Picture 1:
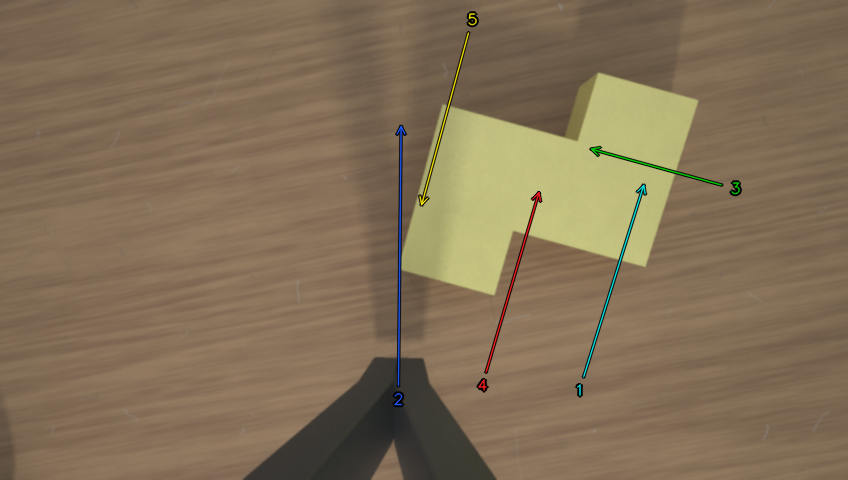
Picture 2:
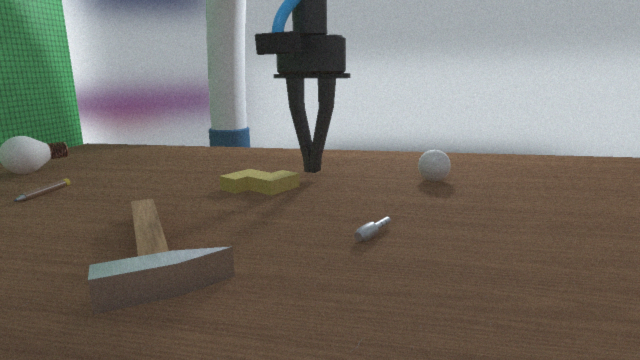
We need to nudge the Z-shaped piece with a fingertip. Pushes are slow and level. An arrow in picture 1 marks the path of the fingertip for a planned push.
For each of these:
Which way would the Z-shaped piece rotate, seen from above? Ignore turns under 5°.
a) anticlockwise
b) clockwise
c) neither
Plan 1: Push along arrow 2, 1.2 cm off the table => b
